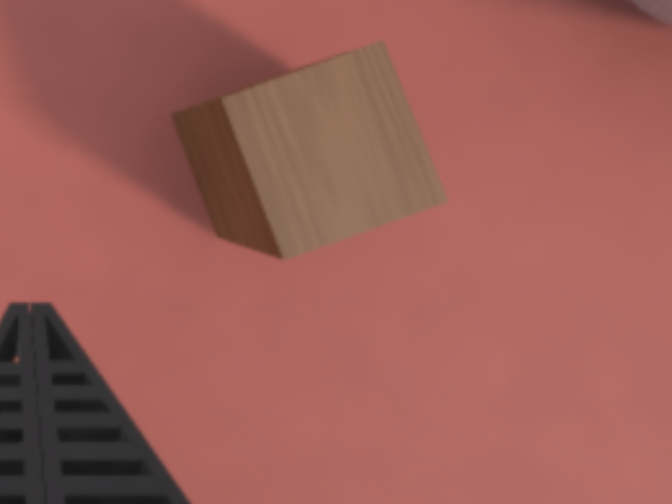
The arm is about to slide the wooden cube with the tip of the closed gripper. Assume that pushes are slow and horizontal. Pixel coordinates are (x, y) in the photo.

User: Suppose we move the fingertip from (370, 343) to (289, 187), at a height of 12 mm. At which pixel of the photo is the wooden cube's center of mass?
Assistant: (289, 151)

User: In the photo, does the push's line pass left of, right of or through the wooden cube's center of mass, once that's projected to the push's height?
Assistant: Through it

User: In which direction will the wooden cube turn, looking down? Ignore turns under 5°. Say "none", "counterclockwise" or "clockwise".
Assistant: none
